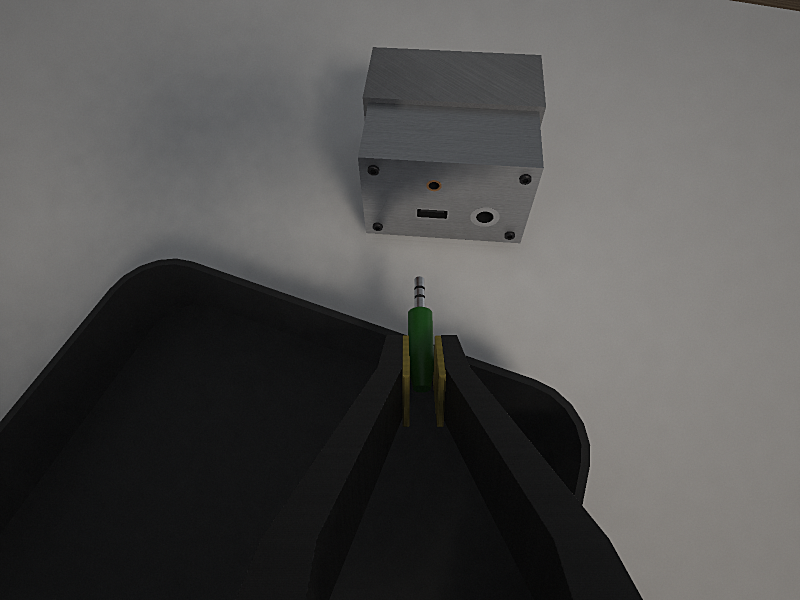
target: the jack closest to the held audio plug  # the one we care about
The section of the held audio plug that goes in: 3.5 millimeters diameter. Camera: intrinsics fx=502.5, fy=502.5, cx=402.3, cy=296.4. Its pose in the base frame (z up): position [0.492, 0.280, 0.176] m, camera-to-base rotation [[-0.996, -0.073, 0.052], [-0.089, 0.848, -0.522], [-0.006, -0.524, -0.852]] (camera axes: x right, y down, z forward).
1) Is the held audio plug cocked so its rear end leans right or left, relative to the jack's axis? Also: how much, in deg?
5 degrees right

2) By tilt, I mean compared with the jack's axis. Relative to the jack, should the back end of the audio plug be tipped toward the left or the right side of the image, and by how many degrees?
Toward the left side, 5 degrees

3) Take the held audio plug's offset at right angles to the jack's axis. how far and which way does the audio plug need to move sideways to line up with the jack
3 mm right

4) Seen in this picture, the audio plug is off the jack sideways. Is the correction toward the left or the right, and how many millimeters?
Toward the right, 3 mm

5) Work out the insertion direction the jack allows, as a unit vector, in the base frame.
[0.00, -1.00, 0.00]

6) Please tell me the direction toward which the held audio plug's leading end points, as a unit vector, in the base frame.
[0.09, -0.99, -0.05]

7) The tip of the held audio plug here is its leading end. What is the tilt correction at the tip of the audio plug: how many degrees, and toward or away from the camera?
3° toward the camera
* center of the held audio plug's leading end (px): [419, 278]
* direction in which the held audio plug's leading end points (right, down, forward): [0.00, -0.82, 0.57]
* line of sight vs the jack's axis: 46 degrees
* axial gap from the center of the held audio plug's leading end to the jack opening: 44 mm
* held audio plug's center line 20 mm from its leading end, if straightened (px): [414, 330]
